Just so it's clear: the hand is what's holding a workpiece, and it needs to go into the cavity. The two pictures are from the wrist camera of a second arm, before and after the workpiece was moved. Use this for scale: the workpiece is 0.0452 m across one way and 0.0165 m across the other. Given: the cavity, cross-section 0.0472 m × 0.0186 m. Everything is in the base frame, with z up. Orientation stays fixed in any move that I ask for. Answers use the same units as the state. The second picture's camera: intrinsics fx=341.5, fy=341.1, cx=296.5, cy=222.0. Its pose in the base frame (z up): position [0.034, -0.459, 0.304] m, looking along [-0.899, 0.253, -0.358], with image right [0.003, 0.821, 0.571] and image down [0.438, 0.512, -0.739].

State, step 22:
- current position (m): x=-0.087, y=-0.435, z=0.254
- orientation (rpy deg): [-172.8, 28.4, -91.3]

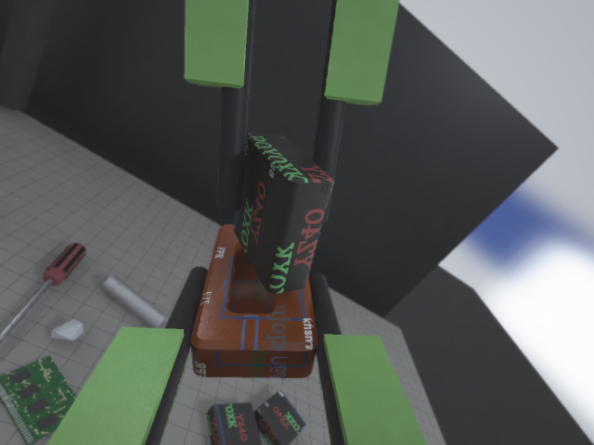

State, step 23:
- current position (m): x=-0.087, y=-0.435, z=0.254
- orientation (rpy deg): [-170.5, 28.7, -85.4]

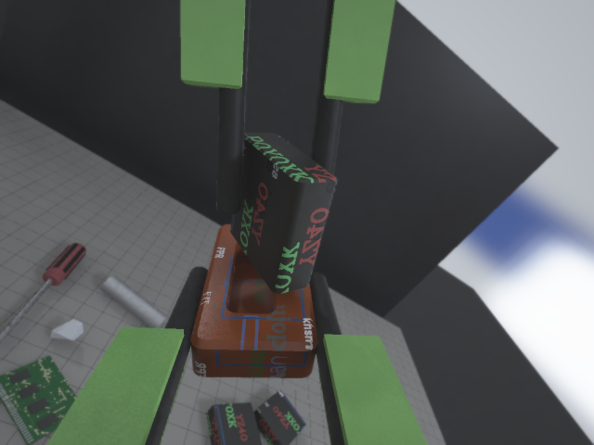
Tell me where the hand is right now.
x=-0.087, y=-0.435, z=0.254
